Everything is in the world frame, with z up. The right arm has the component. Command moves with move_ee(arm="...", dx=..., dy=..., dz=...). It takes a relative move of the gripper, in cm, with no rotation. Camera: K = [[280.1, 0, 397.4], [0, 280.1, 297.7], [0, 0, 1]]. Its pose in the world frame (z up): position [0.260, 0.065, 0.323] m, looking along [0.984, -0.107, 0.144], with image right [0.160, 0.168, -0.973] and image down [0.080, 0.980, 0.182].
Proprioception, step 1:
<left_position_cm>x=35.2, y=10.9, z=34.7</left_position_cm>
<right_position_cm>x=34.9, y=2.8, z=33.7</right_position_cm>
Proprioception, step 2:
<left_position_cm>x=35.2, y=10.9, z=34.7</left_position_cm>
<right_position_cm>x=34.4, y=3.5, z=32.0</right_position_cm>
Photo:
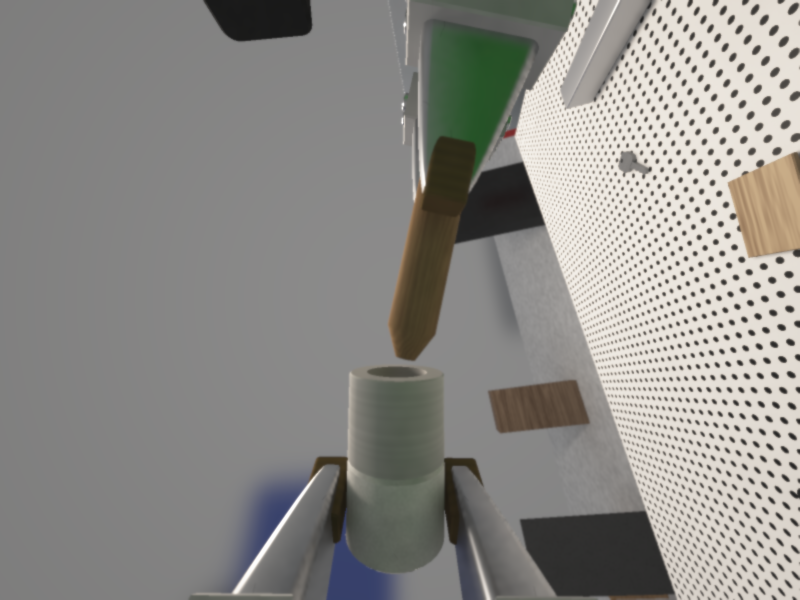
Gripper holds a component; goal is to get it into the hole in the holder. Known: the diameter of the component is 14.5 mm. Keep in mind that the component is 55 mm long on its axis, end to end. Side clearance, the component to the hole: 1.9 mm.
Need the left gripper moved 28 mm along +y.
move_ee(arm="left", dx=0.0, dy=2.8, dz=0.0)
